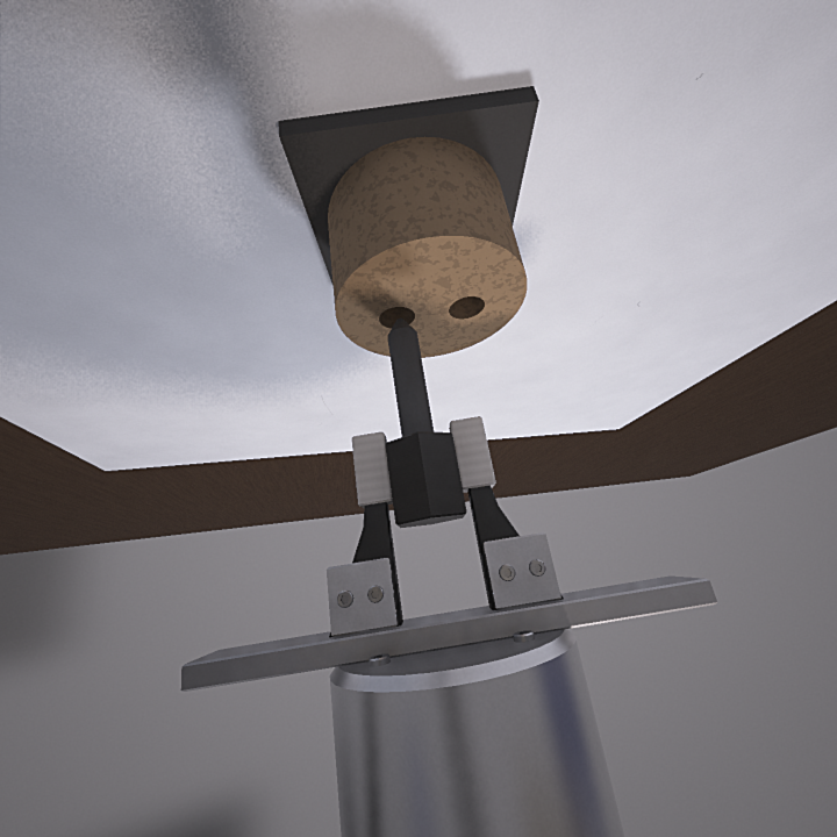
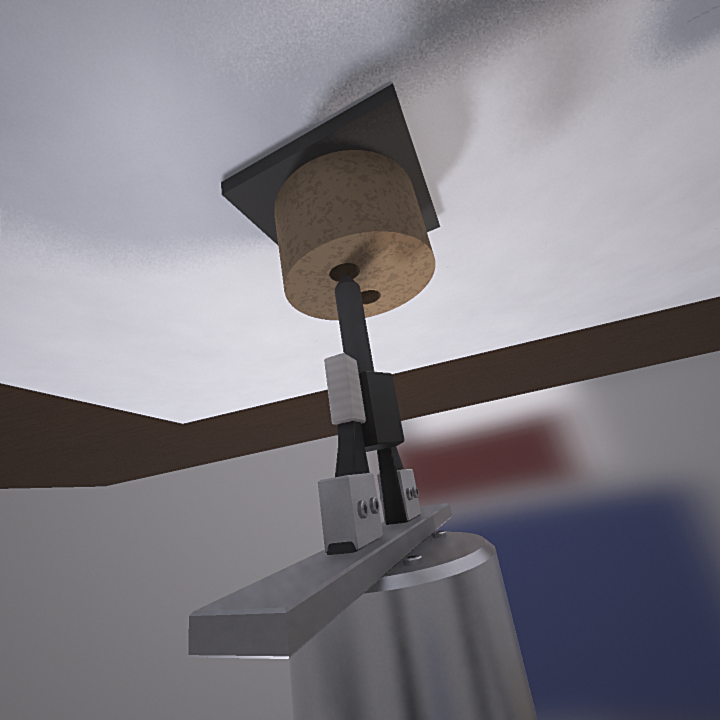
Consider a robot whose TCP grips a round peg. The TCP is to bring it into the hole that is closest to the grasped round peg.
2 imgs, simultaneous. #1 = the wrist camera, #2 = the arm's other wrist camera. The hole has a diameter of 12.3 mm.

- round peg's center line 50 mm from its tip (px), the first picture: (422, 464)
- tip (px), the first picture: (399, 320)
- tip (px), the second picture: (345, 275)
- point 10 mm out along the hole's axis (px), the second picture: (349, 294)
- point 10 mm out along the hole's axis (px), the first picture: (400, 343)
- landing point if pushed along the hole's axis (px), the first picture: (399, 318)
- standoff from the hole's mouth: 1 mm
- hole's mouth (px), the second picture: (344, 272)
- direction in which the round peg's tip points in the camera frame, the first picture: [-0.15, -0.93, 0.32]
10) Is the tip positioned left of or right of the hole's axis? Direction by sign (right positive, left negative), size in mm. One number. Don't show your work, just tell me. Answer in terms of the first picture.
1
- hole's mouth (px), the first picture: (397, 318)
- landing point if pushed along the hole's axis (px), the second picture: (344, 274)
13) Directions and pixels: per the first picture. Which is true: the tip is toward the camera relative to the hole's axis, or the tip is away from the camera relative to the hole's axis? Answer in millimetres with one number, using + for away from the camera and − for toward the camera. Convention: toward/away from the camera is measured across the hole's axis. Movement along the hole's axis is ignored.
0
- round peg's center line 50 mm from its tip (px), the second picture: (364, 399)
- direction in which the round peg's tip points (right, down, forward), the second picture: [-0.15, -0.93, 0.32]
